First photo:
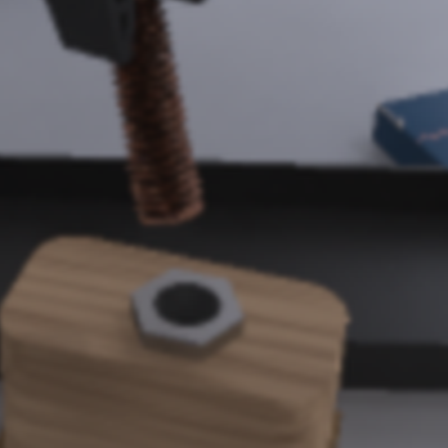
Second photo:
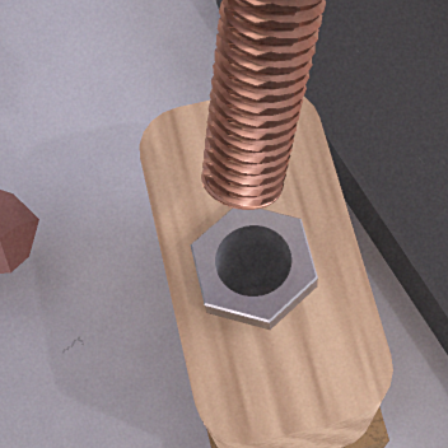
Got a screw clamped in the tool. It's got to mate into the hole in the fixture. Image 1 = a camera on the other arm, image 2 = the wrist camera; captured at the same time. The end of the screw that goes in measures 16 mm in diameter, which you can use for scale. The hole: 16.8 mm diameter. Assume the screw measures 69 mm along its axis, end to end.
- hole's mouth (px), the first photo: (187, 304)
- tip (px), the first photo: (171, 213)
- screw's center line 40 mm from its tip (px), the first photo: (139, 49)
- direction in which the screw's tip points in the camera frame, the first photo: [0.18, 0.97, 0.18]
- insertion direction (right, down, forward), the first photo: [-0.04, 0.86, 0.50]
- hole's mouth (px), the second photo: (253, 260)
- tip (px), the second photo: (242, 182)
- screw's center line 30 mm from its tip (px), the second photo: (266, 39)
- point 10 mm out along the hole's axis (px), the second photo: (251, 241)
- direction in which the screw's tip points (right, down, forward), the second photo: [-0.18, 0.60, 0.78]
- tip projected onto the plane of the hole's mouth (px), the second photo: (249, 239)
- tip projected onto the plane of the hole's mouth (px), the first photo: (167, 299)

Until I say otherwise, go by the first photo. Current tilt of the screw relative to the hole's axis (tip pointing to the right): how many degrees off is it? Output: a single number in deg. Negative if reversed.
13.0

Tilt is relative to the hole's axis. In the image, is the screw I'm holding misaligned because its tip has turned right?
Yes

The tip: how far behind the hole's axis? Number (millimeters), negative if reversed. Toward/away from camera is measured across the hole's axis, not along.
1.5

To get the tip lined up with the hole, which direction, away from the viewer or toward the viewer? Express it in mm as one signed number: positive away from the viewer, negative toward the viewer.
-1.5

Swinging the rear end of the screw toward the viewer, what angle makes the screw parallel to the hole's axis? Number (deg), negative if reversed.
19.4

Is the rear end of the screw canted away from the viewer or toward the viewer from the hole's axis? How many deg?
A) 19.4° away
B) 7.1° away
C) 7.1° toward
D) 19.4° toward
A

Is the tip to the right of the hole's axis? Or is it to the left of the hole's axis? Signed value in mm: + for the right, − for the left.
-4.9

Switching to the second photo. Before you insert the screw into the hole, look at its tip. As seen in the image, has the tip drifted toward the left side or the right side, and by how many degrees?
The left side, 12.8 degrees

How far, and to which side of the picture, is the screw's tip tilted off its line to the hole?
12.8° to the left

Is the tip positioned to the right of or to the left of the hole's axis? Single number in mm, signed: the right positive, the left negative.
-0.4
